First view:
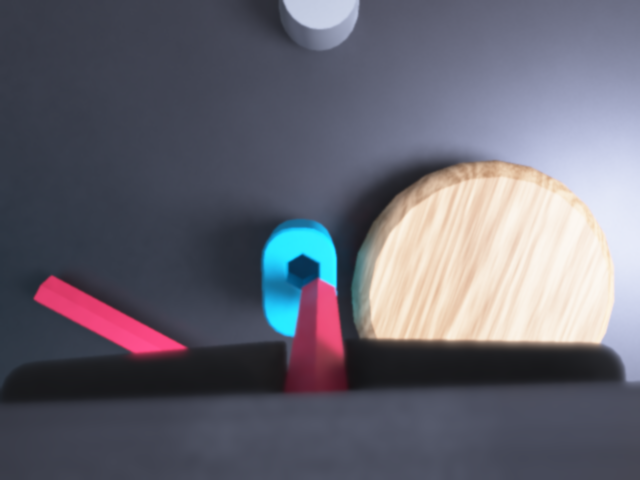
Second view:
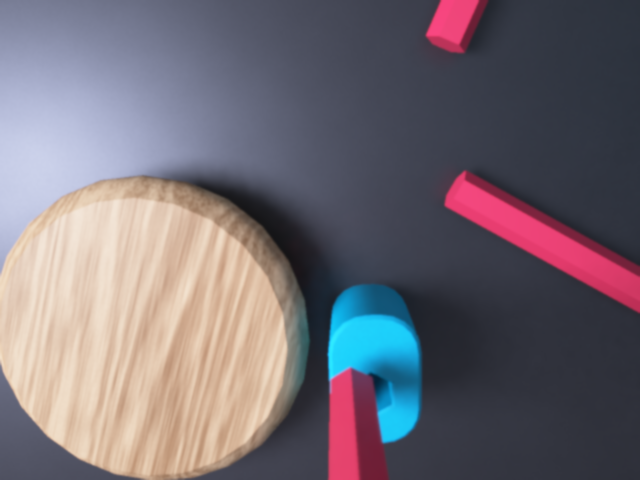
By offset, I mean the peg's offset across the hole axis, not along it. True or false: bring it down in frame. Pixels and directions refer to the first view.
False
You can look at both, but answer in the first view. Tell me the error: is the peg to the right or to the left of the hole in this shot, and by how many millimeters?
To the right, 5.5 millimeters
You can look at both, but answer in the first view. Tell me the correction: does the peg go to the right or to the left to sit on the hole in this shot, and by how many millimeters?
To the left, 5.5 millimeters
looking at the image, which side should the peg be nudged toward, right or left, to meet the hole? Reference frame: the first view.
left
